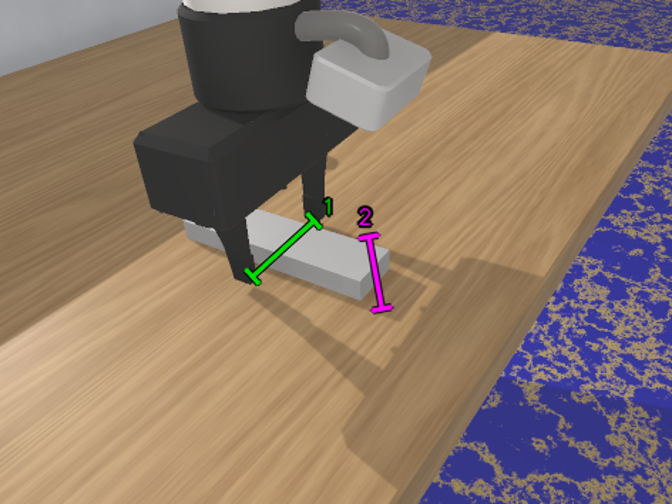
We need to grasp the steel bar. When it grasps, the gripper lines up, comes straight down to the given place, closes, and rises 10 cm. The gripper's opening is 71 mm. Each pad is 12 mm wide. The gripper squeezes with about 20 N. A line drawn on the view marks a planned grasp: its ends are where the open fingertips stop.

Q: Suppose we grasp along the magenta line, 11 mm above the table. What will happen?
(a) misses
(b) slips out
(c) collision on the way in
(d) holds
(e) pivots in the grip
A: b
